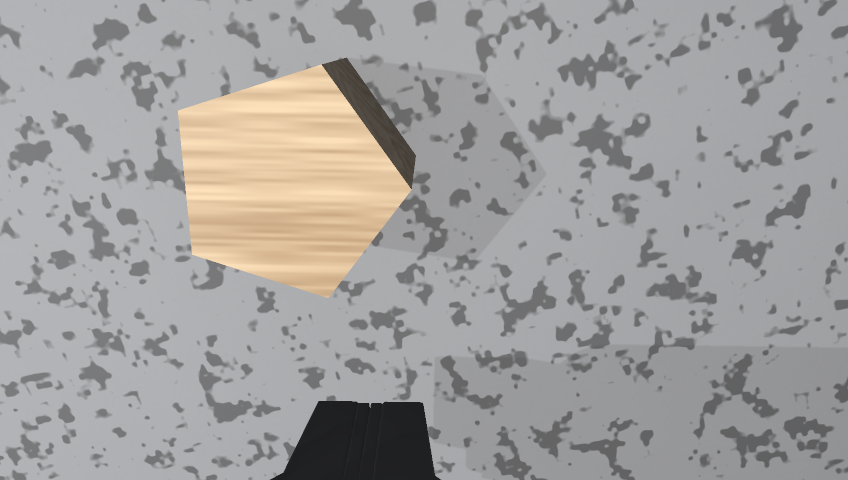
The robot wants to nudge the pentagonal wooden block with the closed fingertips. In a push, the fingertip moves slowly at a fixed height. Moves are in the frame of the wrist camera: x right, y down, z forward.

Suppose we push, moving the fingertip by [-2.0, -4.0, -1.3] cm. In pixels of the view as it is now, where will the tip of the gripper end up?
[243, 230]

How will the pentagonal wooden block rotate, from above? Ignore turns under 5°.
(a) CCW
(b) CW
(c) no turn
b
